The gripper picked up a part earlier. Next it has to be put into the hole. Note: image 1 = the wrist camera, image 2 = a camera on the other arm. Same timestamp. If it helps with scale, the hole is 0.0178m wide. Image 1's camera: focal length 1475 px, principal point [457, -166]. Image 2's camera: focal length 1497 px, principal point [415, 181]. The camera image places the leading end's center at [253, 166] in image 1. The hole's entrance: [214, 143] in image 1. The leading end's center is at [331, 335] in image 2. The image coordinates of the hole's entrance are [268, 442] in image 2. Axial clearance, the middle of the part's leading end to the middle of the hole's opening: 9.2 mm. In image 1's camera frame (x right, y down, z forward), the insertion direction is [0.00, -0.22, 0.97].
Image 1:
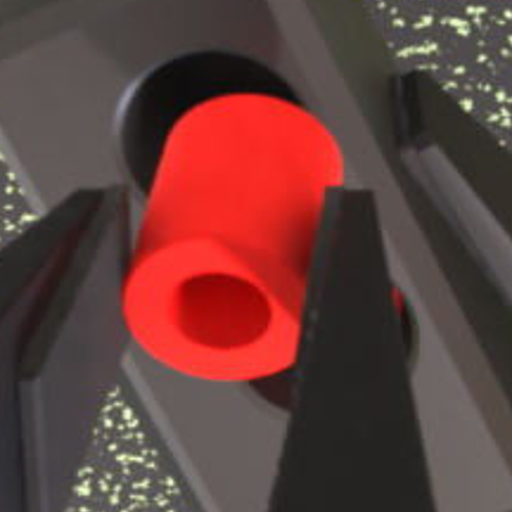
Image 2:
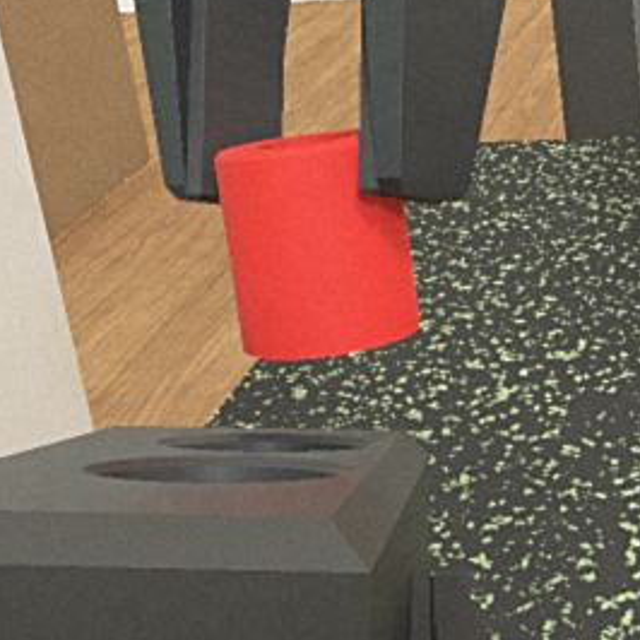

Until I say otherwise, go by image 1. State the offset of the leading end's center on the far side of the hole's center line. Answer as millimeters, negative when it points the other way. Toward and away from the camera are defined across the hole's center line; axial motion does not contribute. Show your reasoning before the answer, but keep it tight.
Image 1: leading end at [253, 166], hole at [214, 143]
Image 2: leading end at [331, 335], hole at [268, 442]
Let g be the gap along the axis, d the offset away from image 1's camera, and s the offset to the right in image 1
s ≈ 4.0 mm
In image 1 it looks 0.8 mm out along the axis: 0.44 g + 0.9 d - 0.03 s = 0.8
In image 2 it looks 9.1 mm out along the axis: 1.0 g - 0.05 d - 0.07 s = 9.1
Solving: g = 9.2 mm, d = -3.5 mm
=> -3.5

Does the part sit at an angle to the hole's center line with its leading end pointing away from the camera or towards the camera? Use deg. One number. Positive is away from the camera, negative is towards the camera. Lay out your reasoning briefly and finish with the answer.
If it were straight, the part would be seen about 27° from end-on
It's seen about 41° from end-on
Its back end leans 41 - 27 = 14° away from the camera, so its leading end points towards the camera
=> -14

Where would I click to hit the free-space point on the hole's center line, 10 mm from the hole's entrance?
[196, 192]

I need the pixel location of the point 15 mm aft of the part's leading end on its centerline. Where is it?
[224, 292]

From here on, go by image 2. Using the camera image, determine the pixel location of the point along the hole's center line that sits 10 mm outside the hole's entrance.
[271, 325]

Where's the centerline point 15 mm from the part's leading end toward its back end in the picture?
[307, 164]

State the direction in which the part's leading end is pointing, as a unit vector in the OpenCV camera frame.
[0.13, 0.98, 0.12]

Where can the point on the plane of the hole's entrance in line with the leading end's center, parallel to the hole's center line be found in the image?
[329, 443]

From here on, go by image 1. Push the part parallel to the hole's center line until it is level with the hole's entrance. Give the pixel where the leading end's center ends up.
[266, 122]
